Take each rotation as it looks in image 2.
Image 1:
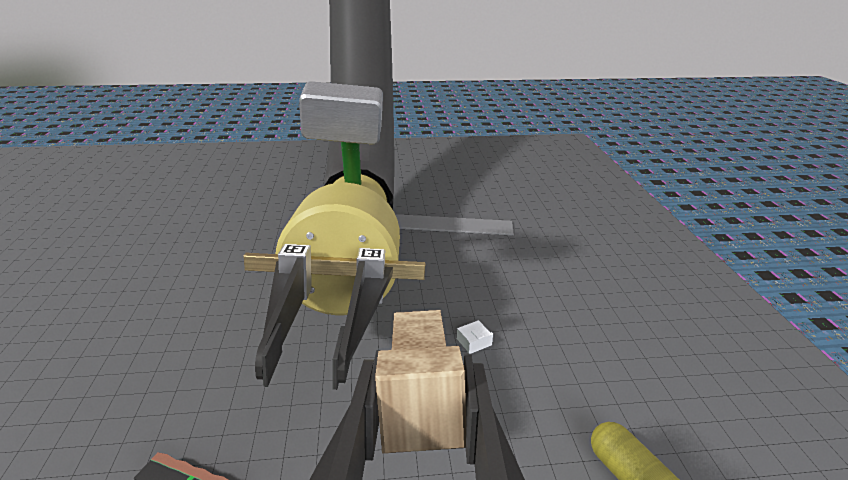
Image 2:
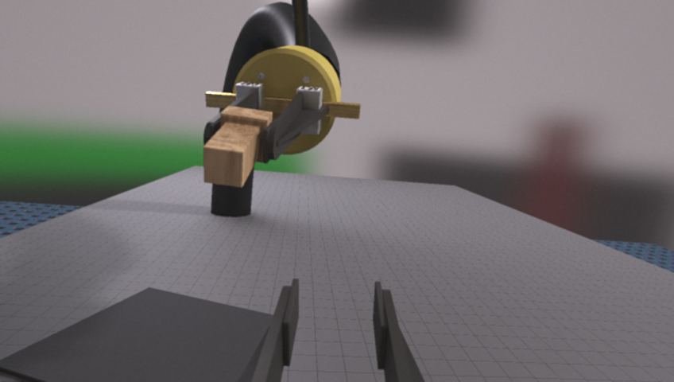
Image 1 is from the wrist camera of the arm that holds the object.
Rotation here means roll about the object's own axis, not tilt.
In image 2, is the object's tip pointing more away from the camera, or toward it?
Toward
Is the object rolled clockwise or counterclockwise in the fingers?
Clockwise
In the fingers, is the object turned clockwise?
Yes
